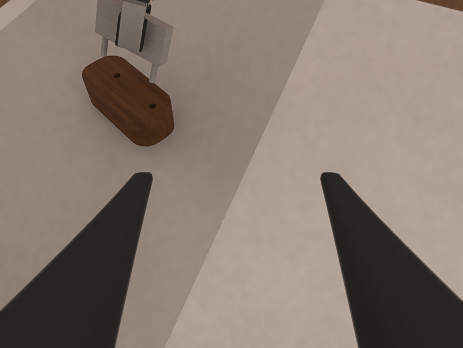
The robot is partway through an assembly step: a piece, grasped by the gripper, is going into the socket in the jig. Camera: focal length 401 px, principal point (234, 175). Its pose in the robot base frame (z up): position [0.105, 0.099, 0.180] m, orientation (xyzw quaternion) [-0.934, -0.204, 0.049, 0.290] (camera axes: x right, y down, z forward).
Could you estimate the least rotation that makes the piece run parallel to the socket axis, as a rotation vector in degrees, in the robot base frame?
[20, -8, 0]
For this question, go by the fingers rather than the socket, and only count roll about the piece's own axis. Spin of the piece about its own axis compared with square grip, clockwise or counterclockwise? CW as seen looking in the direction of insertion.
Clockwise
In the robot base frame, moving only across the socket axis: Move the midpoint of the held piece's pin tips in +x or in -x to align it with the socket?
+x
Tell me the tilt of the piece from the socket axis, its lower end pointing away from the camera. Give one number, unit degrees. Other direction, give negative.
-10
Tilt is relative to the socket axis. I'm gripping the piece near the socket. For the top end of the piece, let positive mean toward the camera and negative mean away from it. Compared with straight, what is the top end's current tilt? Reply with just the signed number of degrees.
-10
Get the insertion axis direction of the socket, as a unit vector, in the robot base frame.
[0.00, 0.00, -1.00]
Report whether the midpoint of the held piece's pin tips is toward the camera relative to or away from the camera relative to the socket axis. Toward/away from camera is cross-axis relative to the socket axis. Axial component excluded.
Away
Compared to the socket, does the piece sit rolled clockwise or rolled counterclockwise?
Counterclockwise
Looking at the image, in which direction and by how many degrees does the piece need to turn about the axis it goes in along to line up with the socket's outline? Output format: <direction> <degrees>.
clockwise 16
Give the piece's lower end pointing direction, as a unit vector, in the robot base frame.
[-0.14, -0.33, -0.93]
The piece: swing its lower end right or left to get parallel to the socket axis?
Right
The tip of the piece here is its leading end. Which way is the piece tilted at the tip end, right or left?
Left
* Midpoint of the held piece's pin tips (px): (127, 68)
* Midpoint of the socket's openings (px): (134, 90)
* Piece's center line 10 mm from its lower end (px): (129, 54)
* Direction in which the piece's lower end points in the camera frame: [-0.29, 0.72, 0.63]
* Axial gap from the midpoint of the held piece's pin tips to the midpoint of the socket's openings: 12 mm
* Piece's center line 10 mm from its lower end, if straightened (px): (124, 56)
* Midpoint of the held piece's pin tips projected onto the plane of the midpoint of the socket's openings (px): (130, 82)
